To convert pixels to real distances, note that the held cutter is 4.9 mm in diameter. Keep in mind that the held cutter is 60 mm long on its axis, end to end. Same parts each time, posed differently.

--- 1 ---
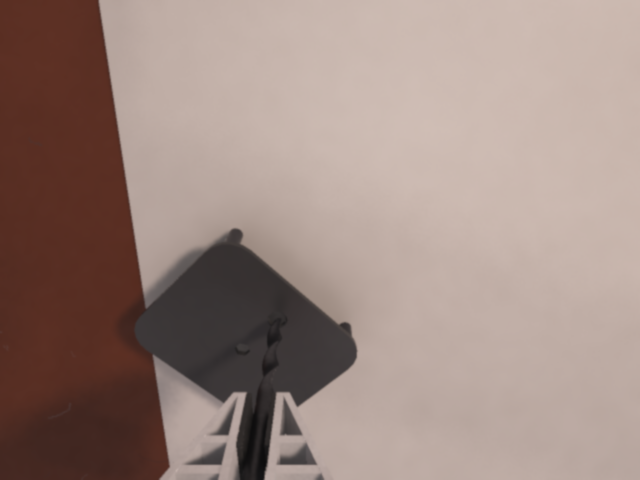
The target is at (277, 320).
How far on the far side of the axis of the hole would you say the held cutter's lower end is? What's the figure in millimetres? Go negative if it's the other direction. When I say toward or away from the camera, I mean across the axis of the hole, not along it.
0.0

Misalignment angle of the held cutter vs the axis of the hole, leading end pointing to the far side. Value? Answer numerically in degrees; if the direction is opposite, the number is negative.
0

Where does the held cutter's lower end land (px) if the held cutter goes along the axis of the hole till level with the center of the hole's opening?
(277, 320)

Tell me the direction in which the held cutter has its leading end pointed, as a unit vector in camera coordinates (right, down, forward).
[0.00, -0.42, 0.91]

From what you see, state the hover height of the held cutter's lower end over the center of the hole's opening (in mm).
1.5 mm

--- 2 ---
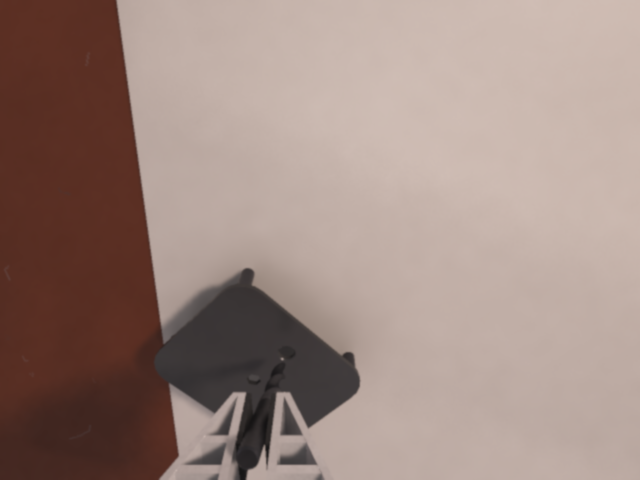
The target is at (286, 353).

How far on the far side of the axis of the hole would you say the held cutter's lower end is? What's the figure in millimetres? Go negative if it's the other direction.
-1.8

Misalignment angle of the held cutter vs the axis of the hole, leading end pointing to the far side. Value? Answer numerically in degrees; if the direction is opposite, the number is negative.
25

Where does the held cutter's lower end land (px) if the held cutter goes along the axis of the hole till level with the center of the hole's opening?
(283, 349)

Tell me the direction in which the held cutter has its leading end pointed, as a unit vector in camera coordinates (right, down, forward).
[0.02, 0.00, 1.00]

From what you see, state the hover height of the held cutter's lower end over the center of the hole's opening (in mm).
10.0 mm

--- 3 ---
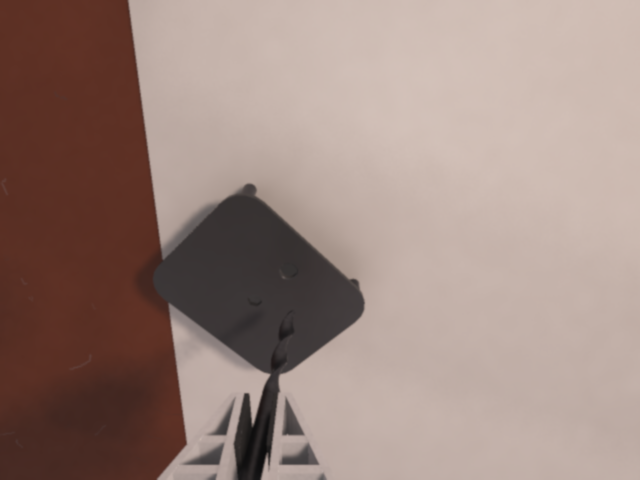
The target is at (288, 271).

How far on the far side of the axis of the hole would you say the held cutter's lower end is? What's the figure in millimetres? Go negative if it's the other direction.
7.5

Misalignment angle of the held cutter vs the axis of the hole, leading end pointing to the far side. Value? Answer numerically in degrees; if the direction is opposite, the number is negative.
-4

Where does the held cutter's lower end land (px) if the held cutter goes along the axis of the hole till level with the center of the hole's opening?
(294, 290)

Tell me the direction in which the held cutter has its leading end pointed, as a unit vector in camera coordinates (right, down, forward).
[0.10, -0.50, 0.86]

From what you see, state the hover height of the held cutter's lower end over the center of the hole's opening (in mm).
14.5 mm

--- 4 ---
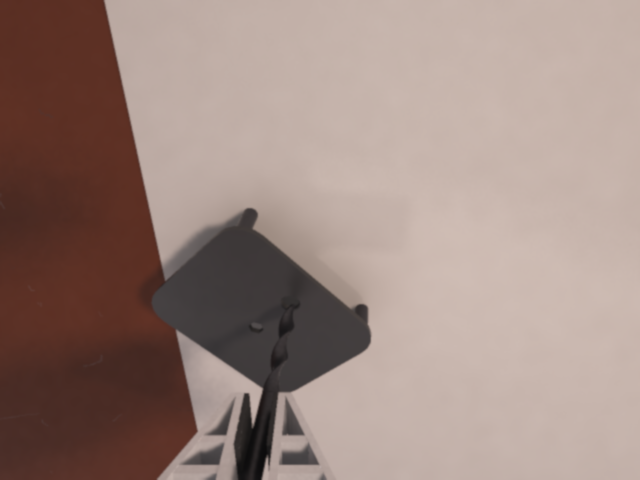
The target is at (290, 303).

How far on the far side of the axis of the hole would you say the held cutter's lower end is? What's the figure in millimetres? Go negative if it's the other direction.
-0.1

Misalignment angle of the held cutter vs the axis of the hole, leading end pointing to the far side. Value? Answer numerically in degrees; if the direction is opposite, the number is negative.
0

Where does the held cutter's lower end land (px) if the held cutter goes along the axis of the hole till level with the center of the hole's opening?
(291, 303)

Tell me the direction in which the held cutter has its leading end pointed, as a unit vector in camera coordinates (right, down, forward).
[0.11, -0.56, 0.82]

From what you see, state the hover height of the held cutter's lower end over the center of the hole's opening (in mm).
2.4 mm

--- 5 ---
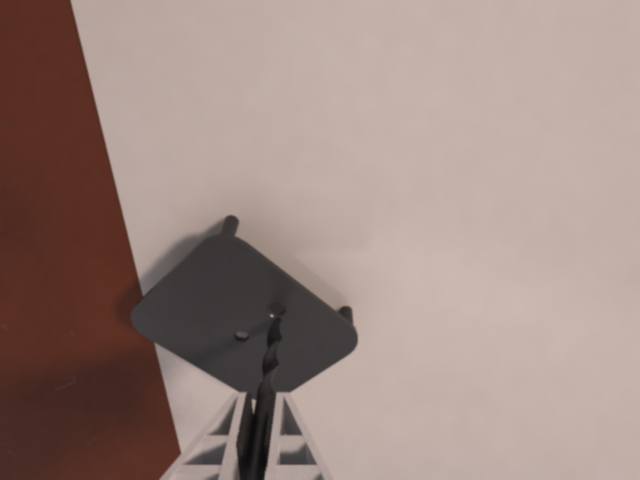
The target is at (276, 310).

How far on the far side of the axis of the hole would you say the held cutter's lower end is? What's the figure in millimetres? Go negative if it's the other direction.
5.2

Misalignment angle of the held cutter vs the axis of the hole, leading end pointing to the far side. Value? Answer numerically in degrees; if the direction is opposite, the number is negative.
9

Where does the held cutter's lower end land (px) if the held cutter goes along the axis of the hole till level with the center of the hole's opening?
(276, 321)

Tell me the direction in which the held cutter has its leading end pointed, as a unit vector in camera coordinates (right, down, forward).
[0.00, -0.42, 0.91]

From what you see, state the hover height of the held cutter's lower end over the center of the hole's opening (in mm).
0.5 mm

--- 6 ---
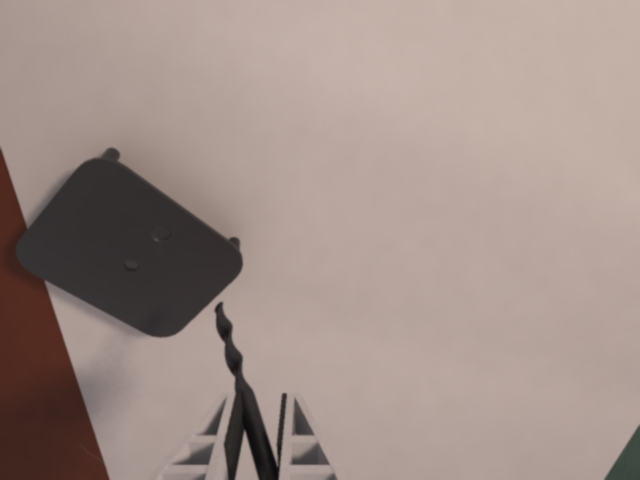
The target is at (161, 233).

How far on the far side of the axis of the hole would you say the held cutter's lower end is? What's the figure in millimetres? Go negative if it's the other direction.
5.4

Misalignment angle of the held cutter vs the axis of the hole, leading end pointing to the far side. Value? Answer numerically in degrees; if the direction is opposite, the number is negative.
-4

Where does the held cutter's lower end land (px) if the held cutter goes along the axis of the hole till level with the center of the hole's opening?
(222, 257)

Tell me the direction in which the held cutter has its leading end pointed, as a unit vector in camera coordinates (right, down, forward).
[-0.38, -0.59, 0.72]

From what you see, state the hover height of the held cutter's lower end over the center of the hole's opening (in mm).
28.9 mm

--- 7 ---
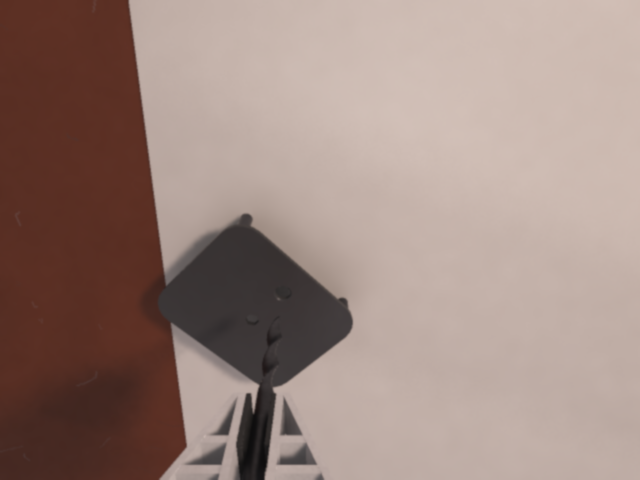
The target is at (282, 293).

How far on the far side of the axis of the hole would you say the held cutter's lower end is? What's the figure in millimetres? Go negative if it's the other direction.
-3.8

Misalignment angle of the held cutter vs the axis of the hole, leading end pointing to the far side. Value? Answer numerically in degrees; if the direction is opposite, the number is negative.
0

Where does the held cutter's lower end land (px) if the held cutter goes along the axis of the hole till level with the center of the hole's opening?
(282, 284)

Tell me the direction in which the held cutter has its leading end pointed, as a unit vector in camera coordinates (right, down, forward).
[0.00, -0.43, 0.90]

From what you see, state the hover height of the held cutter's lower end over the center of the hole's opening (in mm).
22.9 mm

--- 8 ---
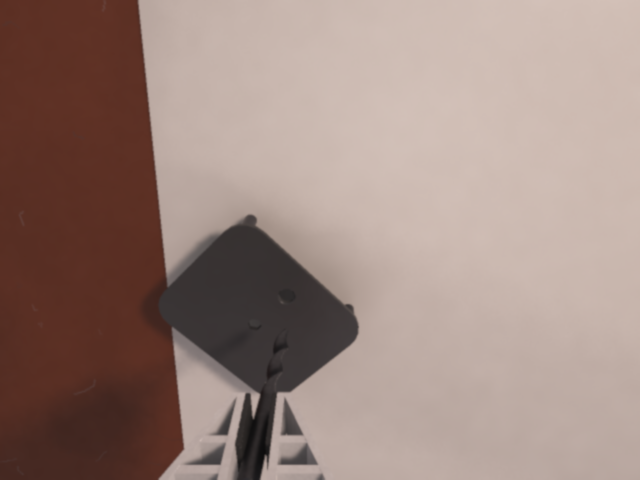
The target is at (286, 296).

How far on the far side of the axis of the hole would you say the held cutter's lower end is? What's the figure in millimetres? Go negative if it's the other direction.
3.3

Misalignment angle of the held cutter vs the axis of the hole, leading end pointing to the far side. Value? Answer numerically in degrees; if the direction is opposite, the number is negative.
3

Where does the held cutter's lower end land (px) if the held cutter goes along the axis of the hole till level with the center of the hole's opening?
(289, 304)

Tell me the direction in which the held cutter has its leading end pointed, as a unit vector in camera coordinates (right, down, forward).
[0.05, -0.32, 0.95]

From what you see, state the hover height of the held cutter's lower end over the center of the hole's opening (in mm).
18.5 mm
